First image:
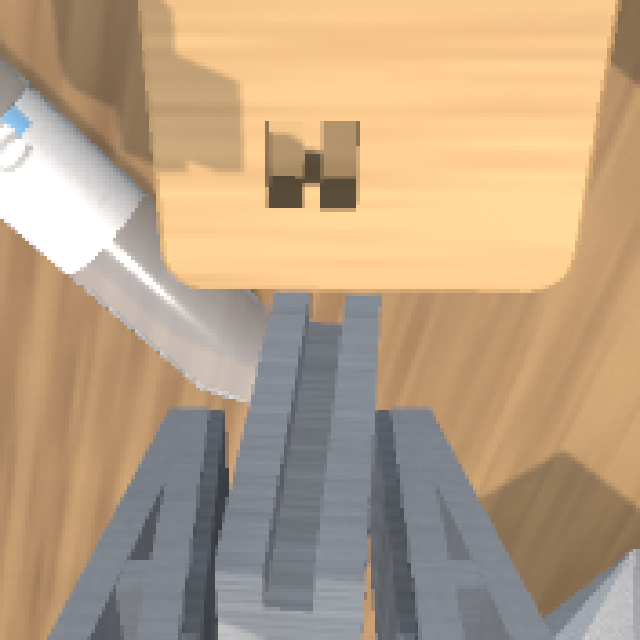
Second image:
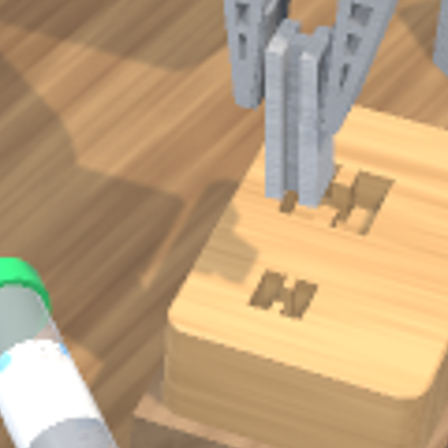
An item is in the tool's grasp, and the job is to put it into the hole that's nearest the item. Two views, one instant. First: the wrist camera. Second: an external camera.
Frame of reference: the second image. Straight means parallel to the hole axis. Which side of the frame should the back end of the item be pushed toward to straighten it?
Right
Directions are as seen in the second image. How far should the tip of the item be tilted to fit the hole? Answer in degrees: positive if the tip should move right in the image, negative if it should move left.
-4°
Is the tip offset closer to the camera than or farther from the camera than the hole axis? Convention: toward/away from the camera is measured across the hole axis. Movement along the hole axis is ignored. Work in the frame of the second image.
closer
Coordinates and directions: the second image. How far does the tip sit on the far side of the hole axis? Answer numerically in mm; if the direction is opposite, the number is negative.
-5
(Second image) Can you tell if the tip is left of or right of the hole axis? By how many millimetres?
1 mm right
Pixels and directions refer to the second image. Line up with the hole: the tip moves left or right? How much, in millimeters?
1 mm left
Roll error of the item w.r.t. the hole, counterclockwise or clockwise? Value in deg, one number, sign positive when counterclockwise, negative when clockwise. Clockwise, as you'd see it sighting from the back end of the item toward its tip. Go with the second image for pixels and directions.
0
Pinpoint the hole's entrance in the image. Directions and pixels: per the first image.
(312,166)
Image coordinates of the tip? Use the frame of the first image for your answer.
(327,337)
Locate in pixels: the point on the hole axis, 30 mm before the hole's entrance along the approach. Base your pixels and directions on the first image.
(308,259)
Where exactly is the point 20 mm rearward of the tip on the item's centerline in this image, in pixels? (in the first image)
(312,445)
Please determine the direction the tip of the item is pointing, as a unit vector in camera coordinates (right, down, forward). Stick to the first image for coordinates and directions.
[0.09, -0.59, 0.80]
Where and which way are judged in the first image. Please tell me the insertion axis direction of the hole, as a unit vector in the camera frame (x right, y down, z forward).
[0.02, -0.57, 0.82]
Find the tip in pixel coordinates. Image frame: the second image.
(299,186)
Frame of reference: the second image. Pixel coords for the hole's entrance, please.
(283,294)
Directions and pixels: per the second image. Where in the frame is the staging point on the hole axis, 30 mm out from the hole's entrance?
(293,203)
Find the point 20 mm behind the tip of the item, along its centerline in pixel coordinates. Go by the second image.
(299,120)
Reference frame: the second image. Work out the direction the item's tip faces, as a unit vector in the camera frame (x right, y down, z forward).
[0.11, 0.72, 0.68]
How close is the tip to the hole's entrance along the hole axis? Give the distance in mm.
40 mm
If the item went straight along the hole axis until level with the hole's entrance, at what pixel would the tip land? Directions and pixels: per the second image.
(286,310)
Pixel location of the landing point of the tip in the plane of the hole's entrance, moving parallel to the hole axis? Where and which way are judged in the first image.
(327,197)
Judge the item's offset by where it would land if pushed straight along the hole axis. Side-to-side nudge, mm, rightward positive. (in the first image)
-2 mm
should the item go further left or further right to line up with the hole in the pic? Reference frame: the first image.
further left
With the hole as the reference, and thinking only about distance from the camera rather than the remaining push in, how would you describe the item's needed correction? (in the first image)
Closer to the camera
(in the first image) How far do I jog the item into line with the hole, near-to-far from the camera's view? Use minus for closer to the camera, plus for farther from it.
-5 mm
